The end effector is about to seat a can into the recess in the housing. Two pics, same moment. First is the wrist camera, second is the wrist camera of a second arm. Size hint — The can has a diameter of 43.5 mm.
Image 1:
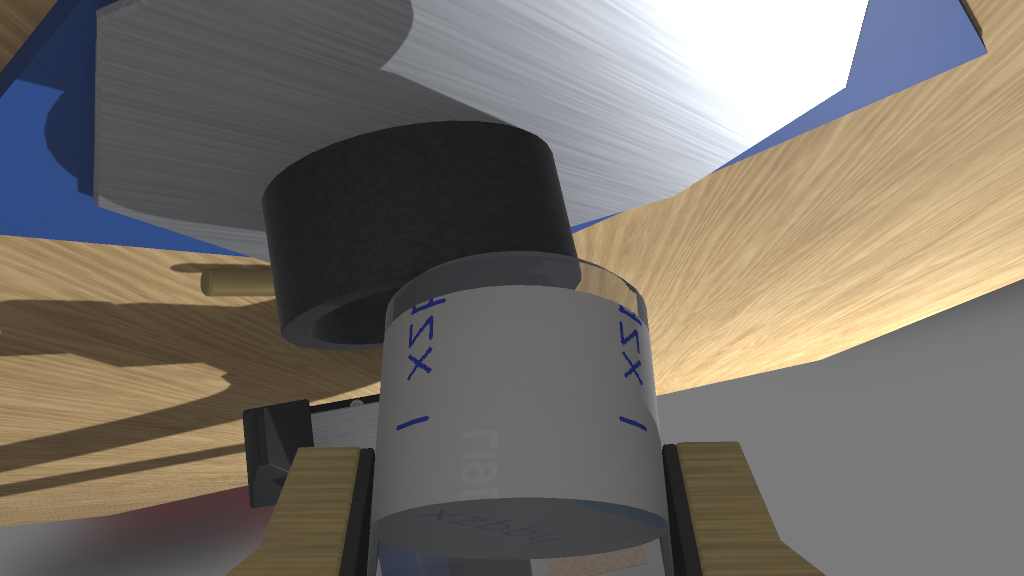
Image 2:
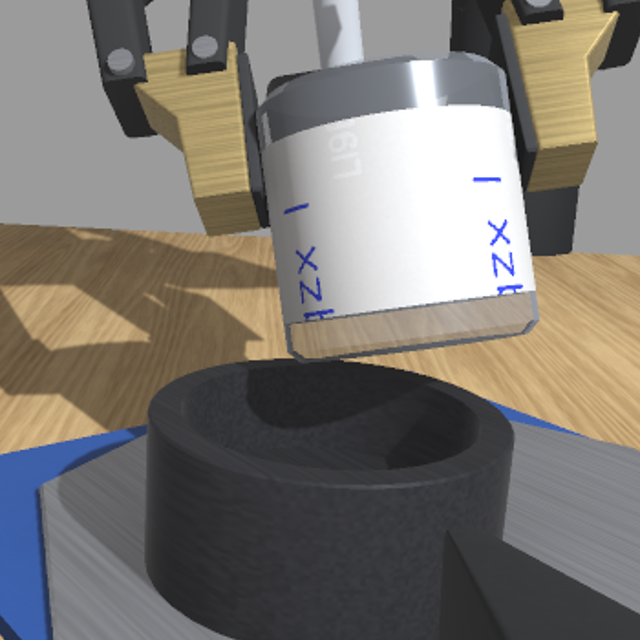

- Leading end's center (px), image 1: (516,311)
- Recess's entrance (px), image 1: (435,311)
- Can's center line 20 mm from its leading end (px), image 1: (517,424)
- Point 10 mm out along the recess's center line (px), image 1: (445,362)
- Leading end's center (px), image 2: (412,347)
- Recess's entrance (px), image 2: (330,410)
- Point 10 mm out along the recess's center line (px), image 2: (334,350)
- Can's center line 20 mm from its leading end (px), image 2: (397,233)
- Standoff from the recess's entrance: 6 mm
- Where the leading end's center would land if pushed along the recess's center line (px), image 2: (409,383)
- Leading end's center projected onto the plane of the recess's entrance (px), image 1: (508,274)
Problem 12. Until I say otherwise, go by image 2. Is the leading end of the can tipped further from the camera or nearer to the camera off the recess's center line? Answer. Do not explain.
Nearer
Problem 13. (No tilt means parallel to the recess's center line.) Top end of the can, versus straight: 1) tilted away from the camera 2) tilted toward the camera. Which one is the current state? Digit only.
1
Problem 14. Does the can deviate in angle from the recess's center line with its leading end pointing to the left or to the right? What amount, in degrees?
12° right
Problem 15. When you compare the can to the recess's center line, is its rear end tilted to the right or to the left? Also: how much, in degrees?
12° left
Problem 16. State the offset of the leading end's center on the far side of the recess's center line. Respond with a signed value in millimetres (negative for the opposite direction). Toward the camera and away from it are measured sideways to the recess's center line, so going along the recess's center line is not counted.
18
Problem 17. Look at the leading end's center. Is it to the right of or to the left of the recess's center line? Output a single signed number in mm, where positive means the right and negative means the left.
13
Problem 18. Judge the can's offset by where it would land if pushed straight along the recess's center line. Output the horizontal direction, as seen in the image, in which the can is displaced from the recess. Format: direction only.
right
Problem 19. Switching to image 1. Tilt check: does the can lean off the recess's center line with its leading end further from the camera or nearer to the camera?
Further
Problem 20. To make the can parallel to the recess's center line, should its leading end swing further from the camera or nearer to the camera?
Nearer
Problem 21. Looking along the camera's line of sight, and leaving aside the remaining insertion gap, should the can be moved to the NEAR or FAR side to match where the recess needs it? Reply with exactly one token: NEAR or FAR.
FAR
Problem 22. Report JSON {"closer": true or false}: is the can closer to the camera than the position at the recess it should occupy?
{"closer": true}
